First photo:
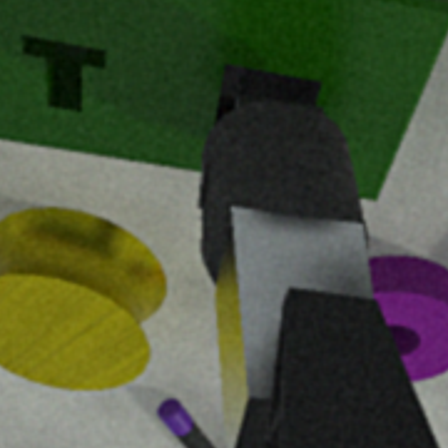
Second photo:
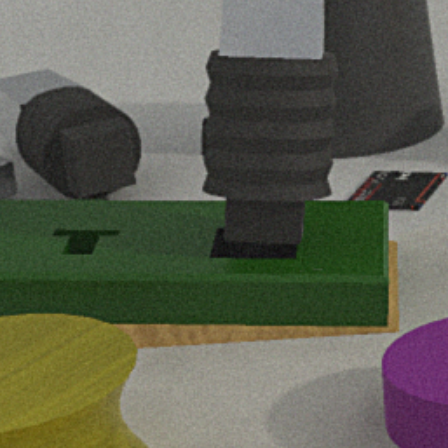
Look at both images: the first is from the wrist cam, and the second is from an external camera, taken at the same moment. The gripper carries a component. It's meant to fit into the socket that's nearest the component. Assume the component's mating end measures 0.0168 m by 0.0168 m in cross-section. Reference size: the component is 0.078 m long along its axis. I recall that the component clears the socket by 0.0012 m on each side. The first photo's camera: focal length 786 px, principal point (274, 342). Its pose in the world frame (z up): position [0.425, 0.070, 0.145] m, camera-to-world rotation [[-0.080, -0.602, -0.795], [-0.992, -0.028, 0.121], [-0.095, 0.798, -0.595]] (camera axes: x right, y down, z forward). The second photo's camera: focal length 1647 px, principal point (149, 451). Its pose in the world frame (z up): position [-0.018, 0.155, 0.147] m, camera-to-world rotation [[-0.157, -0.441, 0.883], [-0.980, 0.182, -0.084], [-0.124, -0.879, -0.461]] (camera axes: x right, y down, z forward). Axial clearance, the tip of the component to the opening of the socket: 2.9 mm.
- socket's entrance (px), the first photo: (264, 112)
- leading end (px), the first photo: (272, 135)
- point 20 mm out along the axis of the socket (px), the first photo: (262, 181)
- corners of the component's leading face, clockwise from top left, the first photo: (240, 93), (320, 106), (302, 174), (227, 164)
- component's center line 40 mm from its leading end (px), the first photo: (286, 261)
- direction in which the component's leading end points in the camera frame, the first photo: [-0.06, -0.71, 0.70]
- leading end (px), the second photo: (264, 235)
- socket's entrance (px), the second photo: (255, 242)
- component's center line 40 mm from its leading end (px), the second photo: (272, 51)
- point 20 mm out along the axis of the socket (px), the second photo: (254, 157)
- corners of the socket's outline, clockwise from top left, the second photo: (216, 227), (299, 227), (295, 258), (209, 258)
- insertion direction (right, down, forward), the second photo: [0.04, 0.88, 0.47]
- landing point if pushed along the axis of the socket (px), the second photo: (264, 247)
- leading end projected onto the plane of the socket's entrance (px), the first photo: (273, 126)

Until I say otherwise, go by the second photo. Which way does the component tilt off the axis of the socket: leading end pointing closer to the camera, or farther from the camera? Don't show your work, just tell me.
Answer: closer

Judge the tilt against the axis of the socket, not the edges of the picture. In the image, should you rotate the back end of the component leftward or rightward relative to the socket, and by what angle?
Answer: Leftward, 3°

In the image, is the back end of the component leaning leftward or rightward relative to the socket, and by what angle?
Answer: Rightward, 3°

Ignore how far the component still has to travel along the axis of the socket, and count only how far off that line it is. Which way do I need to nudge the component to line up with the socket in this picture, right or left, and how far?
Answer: Left, 2 mm

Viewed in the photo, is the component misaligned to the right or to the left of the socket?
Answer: Right

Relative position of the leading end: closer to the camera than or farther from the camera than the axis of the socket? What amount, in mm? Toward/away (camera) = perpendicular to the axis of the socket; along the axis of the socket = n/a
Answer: closer, 3 mm

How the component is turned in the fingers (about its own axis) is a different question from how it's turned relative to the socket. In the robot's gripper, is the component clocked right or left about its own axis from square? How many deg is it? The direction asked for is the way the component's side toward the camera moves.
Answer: 0°
